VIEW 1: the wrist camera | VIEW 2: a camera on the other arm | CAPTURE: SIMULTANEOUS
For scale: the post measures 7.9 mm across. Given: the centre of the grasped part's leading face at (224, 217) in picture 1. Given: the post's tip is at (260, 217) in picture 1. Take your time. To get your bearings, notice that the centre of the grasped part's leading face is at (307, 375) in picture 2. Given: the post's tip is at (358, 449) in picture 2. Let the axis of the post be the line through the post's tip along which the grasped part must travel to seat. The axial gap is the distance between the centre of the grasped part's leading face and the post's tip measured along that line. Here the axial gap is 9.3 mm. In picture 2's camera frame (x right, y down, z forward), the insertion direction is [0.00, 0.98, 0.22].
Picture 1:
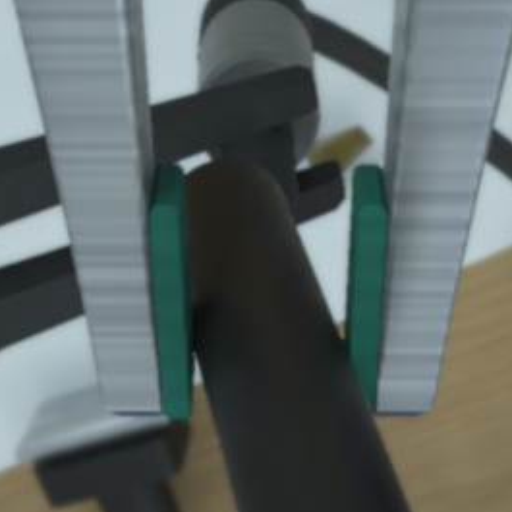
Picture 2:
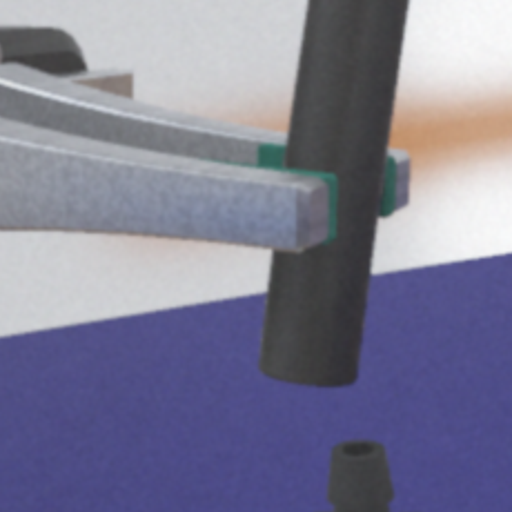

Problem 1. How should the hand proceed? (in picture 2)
Tilt the grasped part's rear end 10 degrees left and 7 degrees to the near side, pivoting on its leading end. Move the grasped part 5.2 mm right and 0.8 mm to the far side. Then push it straight on.
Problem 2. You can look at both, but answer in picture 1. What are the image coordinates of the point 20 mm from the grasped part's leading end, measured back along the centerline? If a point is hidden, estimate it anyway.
(268, 350)
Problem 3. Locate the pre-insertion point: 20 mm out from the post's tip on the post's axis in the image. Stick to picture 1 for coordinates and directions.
(262, 321)
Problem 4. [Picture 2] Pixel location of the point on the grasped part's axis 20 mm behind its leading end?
(330, 194)
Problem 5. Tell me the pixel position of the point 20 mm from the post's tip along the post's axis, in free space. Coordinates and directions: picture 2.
(351, 277)
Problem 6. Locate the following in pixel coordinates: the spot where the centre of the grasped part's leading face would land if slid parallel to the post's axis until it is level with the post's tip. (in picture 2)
(312, 454)
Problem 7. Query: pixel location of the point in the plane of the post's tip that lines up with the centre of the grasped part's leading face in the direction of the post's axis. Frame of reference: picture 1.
(225, 174)
